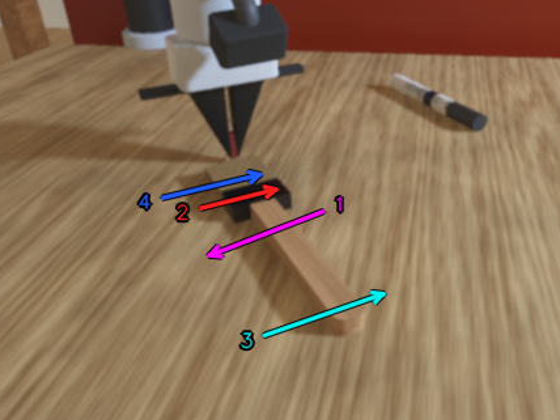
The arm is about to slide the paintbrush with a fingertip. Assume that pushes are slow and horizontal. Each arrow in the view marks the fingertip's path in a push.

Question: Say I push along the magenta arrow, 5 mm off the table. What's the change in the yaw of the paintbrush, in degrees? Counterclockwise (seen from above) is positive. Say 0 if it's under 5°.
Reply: -38
